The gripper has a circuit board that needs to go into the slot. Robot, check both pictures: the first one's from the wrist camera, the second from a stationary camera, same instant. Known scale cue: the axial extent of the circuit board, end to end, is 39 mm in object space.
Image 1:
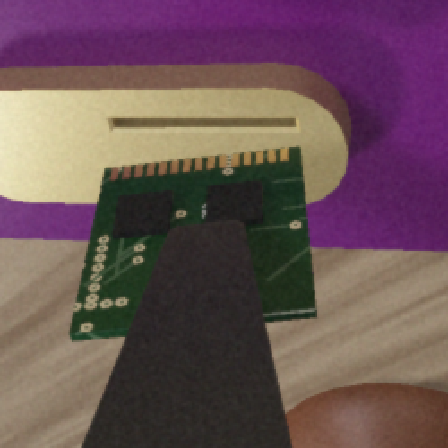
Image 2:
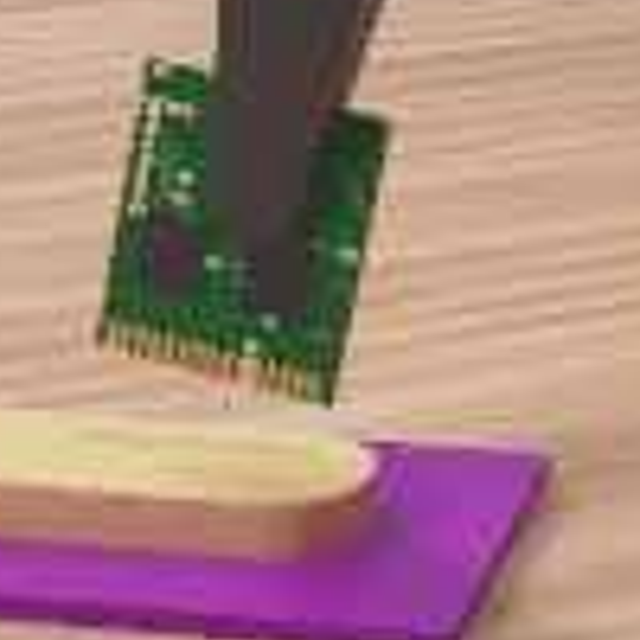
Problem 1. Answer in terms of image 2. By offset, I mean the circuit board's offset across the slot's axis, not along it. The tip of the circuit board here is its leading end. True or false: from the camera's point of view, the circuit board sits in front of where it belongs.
True

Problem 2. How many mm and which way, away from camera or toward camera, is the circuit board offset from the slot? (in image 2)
0.6 mm toward the camera.

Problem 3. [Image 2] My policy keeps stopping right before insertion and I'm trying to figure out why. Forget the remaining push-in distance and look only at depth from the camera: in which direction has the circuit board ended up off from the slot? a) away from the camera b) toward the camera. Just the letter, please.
b

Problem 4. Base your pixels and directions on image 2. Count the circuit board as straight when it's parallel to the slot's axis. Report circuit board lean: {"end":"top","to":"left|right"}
{"end":"top","to":"right"}

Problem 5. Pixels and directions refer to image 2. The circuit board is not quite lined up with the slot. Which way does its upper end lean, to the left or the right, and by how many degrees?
To the right, 12°

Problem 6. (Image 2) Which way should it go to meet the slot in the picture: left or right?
Left

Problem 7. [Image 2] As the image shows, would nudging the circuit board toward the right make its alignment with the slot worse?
Yes

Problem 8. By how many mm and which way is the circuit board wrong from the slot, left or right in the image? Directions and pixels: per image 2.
2.3 mm right
